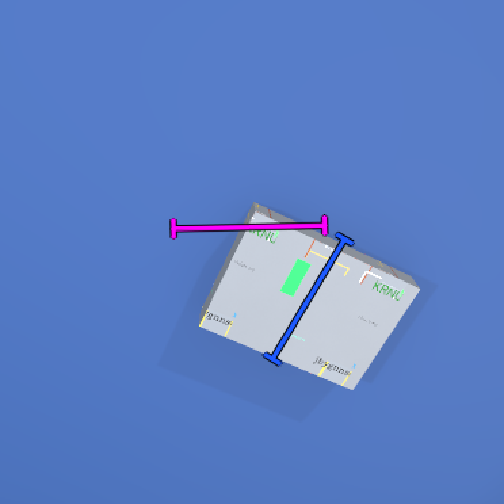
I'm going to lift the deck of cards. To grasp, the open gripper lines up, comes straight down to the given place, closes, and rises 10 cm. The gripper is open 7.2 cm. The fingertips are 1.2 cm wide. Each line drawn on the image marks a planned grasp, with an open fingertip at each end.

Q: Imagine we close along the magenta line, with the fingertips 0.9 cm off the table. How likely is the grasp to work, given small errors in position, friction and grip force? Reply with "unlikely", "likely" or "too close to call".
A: unlikely
